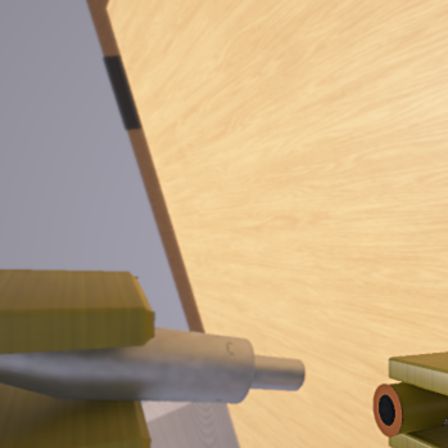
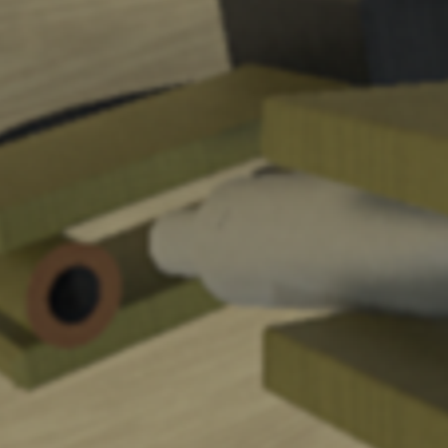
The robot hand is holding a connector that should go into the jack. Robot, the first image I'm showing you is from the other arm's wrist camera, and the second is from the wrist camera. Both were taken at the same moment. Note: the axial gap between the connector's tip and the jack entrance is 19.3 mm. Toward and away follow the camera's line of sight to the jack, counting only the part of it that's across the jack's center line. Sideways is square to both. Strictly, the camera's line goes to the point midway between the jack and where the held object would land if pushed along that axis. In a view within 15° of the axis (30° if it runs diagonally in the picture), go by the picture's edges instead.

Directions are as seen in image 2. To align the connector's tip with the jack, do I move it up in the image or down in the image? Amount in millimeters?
down, 8.1 mm
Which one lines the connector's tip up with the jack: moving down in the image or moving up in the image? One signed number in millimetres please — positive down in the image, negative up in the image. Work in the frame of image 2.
8.1
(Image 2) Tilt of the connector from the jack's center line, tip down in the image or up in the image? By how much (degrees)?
down, 12°
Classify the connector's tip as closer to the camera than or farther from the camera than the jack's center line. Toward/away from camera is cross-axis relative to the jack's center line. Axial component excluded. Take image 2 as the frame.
closer
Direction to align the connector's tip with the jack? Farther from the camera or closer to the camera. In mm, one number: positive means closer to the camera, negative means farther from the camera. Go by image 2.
-4.7
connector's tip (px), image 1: [300, 375]
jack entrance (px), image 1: [386, 410]
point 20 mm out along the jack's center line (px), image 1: [292, 426]
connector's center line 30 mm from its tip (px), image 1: [105, 359]
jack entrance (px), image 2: [74, 294]
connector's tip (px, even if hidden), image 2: [171, 241]
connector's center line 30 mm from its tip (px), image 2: [402, 240]
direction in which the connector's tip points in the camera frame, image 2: [-0.56, 0.20, 0.81]
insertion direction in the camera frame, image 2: [-0.52, 0.00, 0.86]
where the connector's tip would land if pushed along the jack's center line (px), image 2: [74, 200]
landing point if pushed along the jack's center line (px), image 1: [392, 365]
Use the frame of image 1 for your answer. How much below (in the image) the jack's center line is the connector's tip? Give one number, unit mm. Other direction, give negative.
-8.4
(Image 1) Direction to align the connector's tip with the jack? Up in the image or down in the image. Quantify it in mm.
down, 8.4 mm
